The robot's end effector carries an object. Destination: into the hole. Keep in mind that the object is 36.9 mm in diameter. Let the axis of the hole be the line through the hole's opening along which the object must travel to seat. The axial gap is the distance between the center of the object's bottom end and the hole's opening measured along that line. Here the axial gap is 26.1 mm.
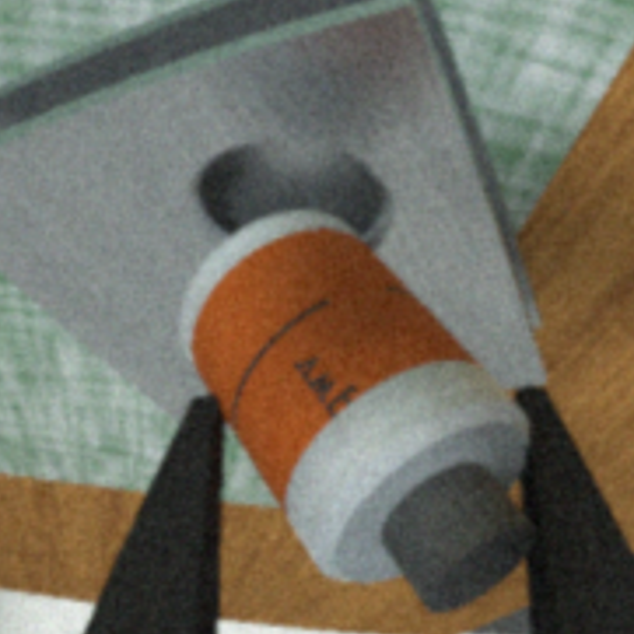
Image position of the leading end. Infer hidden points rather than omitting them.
x=270, y=293

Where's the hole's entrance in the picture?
x=289, y=213

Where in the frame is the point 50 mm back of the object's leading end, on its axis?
x=424, y=494

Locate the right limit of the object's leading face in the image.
x=348, y=275

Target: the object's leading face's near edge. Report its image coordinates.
x=264, y=220

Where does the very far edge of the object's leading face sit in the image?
x=276, y=357

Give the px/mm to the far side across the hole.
3.2

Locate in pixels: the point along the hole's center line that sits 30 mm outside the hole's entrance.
x=277, y=335

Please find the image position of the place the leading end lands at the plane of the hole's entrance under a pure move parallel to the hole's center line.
x=282, y=187

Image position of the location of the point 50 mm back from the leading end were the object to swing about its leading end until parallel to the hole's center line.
x=246, y=565

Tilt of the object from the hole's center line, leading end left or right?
left

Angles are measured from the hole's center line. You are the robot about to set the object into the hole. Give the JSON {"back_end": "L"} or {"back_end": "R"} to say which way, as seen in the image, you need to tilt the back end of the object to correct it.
{"back_end": "L"}

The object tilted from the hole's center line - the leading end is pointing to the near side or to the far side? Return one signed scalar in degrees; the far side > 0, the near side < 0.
+18

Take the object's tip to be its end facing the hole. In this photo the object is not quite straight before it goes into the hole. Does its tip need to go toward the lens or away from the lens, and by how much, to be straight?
Toward the lens, 18°

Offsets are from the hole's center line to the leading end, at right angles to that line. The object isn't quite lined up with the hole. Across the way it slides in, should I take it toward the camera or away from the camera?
away
